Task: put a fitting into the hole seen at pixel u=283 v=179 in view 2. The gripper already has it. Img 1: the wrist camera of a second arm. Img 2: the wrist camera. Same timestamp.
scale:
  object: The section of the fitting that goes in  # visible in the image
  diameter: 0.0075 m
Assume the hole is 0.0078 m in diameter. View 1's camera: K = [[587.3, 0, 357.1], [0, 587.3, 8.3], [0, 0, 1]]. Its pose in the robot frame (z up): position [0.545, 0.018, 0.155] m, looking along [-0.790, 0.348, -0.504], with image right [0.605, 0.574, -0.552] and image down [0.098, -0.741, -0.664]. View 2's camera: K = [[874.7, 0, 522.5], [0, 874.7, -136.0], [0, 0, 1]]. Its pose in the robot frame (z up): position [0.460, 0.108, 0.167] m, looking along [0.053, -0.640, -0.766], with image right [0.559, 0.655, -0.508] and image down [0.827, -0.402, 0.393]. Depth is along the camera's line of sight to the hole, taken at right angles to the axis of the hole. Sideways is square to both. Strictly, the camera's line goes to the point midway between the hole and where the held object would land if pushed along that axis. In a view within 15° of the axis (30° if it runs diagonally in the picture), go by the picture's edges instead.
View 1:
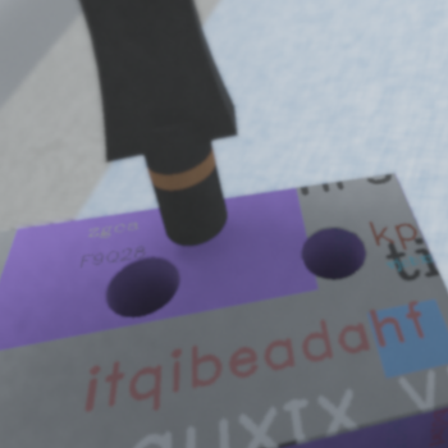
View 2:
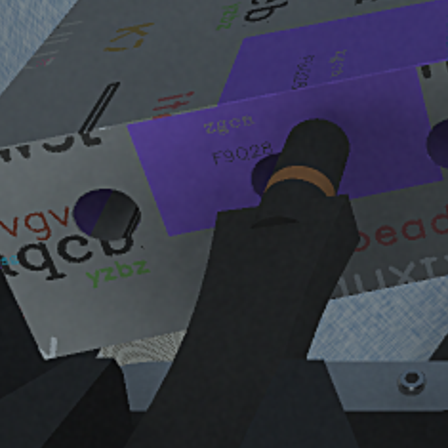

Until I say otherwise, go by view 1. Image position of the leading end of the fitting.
(197, 223)
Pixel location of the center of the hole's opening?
(143, 285)
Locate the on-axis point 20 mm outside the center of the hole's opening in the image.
(118, 142)
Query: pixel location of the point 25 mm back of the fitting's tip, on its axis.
(151, 44)
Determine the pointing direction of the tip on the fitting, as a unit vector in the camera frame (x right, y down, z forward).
[0.07, 0.90, 0.44]
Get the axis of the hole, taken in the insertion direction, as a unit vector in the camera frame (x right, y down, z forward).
[-0.03, 0.90, 0.43]
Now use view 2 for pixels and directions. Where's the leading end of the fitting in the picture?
(318, 144)
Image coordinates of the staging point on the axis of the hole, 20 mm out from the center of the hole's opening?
(252, 309)
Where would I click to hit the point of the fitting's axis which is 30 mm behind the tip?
(240, 360)
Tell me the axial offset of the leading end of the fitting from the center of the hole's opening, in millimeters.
2.4 mm
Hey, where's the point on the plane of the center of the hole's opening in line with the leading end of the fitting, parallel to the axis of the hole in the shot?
(321, 131)
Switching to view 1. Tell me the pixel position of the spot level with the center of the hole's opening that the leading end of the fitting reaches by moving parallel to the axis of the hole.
(199, 237)
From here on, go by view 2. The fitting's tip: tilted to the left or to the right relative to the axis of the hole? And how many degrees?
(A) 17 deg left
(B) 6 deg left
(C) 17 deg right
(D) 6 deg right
D
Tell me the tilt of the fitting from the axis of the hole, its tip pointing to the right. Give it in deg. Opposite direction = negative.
6
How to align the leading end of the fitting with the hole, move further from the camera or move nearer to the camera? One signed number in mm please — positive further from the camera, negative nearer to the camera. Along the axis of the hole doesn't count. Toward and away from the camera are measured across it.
7.7
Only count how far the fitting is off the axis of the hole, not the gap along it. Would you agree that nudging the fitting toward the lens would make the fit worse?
Yes
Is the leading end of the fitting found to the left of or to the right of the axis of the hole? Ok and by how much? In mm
Right, 3.2 mm
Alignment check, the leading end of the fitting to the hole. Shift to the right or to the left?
Left
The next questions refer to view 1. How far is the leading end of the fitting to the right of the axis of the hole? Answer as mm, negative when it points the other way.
6.8
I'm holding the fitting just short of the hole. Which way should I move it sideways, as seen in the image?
Left.
